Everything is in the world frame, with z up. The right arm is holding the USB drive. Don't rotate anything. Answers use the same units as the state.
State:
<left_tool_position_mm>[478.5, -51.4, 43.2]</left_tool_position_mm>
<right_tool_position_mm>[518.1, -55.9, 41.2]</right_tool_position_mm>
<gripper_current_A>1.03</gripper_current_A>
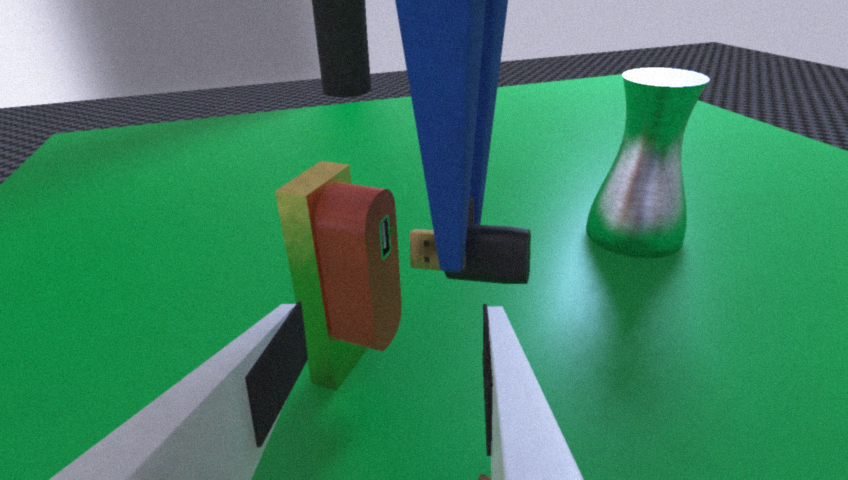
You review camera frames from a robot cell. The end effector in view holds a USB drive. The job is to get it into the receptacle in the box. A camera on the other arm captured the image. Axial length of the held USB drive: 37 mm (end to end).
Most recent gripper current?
1.03 A
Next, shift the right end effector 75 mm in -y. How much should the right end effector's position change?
[0.0, -75.0, 0.0]
